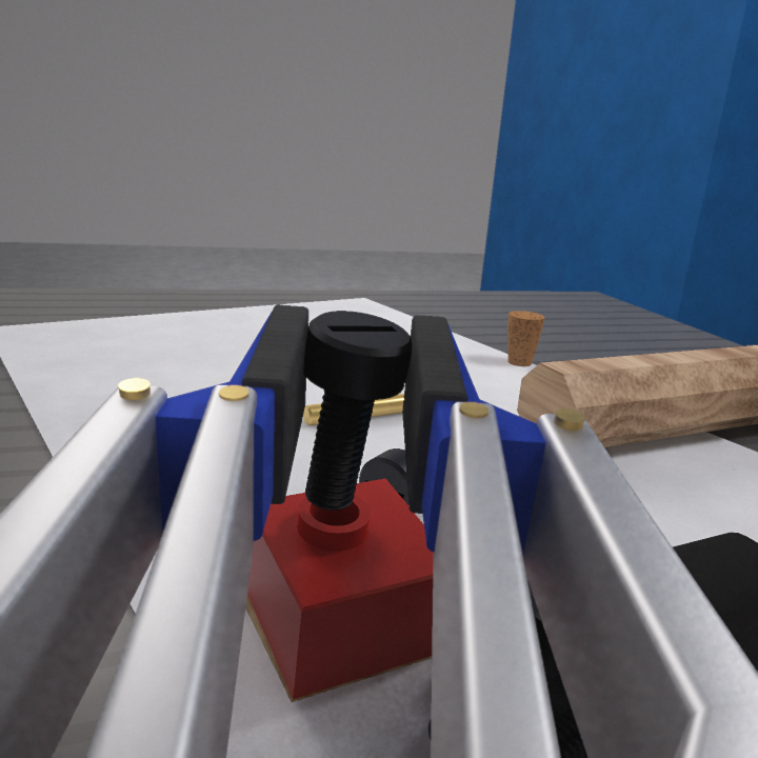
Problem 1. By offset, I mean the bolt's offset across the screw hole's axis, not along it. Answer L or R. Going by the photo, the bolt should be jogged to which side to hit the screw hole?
R
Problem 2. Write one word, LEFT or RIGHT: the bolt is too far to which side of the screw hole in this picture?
LEFT
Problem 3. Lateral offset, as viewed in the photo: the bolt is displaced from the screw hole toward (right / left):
Left
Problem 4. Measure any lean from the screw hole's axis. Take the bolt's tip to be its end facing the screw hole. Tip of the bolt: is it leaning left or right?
Left.
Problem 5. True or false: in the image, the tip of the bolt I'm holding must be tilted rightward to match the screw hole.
True
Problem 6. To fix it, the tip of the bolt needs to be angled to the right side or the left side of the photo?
It needs to be angled to the right side.
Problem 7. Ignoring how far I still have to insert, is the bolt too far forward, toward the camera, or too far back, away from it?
It's too far forward.
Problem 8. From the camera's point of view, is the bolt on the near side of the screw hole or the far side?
The near side.
